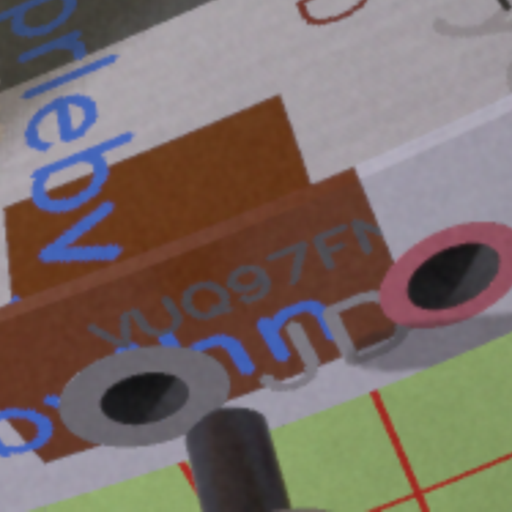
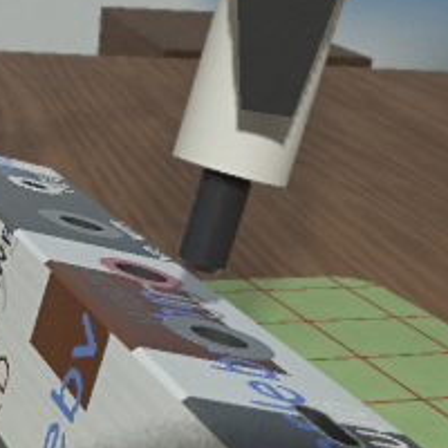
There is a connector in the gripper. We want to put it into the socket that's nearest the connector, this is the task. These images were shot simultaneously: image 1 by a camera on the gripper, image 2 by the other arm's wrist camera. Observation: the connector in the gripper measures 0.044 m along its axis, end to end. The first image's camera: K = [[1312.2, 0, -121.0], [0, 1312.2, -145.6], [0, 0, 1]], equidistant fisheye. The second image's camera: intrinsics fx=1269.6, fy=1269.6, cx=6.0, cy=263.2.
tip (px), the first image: [223, 423]
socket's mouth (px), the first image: [144, 398]
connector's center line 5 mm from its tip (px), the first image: [239, 485]
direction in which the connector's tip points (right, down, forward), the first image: [-0.03, -0.48, 0.88]
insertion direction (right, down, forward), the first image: [0.01, -0.50, 0.87]
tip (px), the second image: [199, 268]
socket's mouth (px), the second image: [219, 337]
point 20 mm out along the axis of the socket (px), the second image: [280, 154]
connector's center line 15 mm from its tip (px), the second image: [240, 133]
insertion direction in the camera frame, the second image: [-0.27, 0.94, 0.22]
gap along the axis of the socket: 5.6 mm
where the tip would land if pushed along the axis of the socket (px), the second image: [183, 316]
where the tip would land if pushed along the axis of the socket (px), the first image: [210, 358]
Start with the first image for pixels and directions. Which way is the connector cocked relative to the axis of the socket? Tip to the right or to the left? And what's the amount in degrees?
left, 2°
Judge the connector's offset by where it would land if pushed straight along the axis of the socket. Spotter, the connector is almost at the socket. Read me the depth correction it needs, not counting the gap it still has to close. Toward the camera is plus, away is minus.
-3.1 mm
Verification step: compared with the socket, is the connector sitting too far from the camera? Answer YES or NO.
NO
